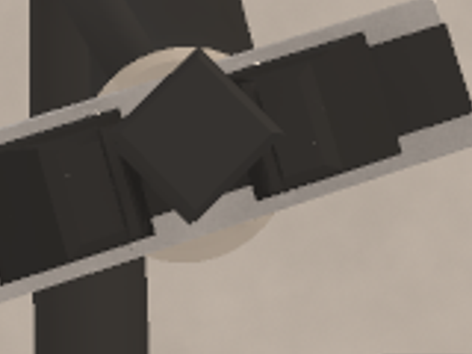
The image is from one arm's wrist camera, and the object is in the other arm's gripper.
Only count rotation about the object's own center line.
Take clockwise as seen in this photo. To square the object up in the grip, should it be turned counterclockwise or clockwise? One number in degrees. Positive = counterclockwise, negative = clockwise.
-27
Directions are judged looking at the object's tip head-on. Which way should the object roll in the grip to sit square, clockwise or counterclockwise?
Clockwise
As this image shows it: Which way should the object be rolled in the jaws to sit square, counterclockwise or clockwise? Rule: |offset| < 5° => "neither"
Clockwise
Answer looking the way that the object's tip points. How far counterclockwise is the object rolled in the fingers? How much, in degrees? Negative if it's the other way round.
-27
